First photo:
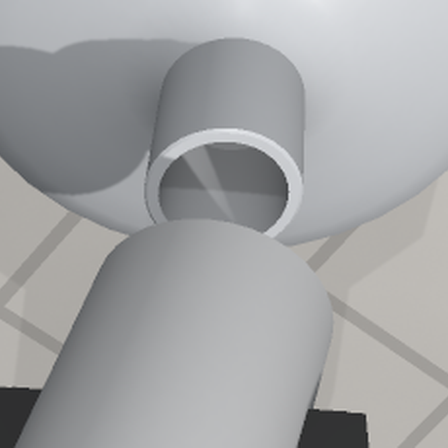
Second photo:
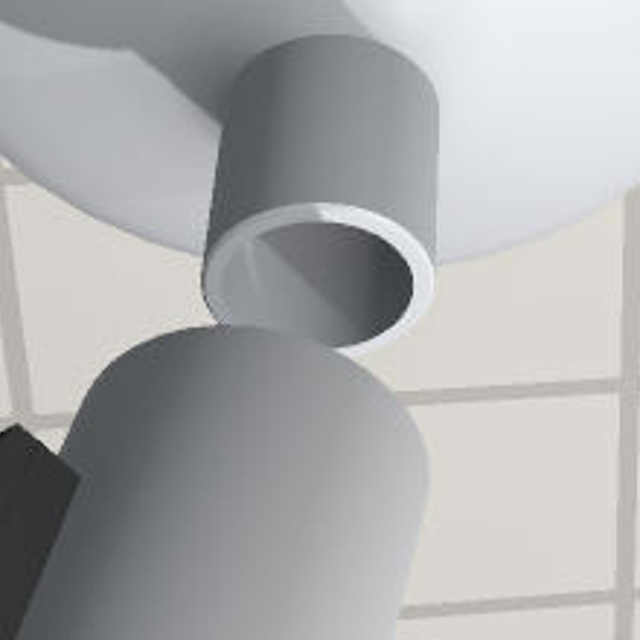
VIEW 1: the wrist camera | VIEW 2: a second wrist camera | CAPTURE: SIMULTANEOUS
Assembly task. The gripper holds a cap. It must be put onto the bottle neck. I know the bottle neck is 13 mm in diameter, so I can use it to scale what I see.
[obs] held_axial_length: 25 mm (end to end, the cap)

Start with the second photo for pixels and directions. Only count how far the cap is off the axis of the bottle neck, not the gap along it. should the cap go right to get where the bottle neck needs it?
yes
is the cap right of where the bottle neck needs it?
no
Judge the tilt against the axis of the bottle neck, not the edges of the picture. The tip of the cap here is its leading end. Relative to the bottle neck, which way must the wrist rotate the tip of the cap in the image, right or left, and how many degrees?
Left, 10 degrees
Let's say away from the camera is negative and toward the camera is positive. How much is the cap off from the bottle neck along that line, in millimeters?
-2.3 mm
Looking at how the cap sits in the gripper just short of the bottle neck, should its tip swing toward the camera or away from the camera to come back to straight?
Its tip should swing 6° toward the camera.
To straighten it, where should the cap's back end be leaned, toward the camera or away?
It should be leaned away from the camera.
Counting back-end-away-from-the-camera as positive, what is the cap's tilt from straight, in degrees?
-6 degrees
